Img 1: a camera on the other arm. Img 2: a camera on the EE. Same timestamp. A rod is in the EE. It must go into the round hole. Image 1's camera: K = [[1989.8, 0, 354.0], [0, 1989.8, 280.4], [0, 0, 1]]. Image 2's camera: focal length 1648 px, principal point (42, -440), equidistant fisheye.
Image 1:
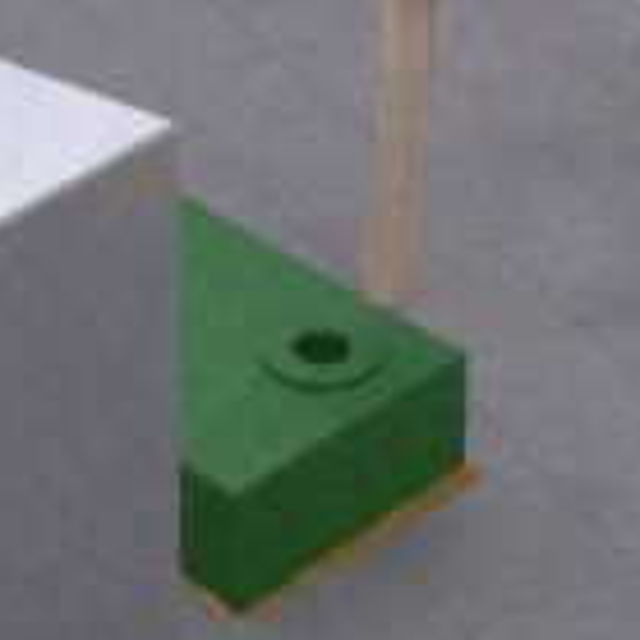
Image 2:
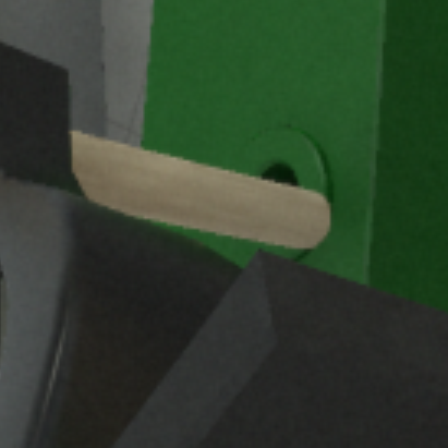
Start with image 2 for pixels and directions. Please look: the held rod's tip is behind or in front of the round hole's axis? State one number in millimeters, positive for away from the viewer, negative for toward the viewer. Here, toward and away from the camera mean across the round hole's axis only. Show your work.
Image 2: tip at (308, 220), round hole at (273, 195)
Image 1: tip at (388, 302), round hole at (322, 345)
Let g be the gap along the axis, d the offset away from image 2's camera, and s the offset downward in image 2
s ≈ 2.9 mm
In image 2 it looks -4.3 mm out along the axis: 0.73 g + 0.68 d - 0.01 s = -4.3
In image 1 it looks 6.0 mm out along the axis: 0.81 g - 0.41 d - 0.42 s = 6.0
Solving: g = 3.7 mm, d = -10.3 mm
Answer: -10.3

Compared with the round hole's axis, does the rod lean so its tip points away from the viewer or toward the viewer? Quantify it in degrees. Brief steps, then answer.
If it were straight, the rod would be seen about 46° from end-on
It's seen about 34° from end-on
Its rear end leans 46 - 34 = 12° toward the viewer, so its tip points away from the viewer
Answer: Away, 12°

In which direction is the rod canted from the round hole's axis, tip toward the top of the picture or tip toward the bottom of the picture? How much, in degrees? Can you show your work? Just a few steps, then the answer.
Tip at (308, 220)
30 mm back along its center line: (149, 185)
If it were straight, that would be at (106, 209)
The difference has a component of 27.5 px toward the top of the picture
At about 9.28 px/mm, that's 27.5 / 9.28 = 3.0 mm
Its rear end leans asin(3.0 / 30) = 6° that way, so its tip points toward the bottom of the picture
Answer: Down, 6°
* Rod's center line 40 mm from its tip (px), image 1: (409, 27)
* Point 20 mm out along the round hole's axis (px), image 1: (320, 225)
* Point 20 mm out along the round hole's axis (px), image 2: (148, 187)
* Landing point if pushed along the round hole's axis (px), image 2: (331, 221)
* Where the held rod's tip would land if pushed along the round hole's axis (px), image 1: (388, 323)

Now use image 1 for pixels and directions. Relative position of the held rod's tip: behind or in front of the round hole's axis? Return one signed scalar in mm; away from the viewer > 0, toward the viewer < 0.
+5.3

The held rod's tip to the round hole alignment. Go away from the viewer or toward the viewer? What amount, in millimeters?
Toward, 5.3 mm
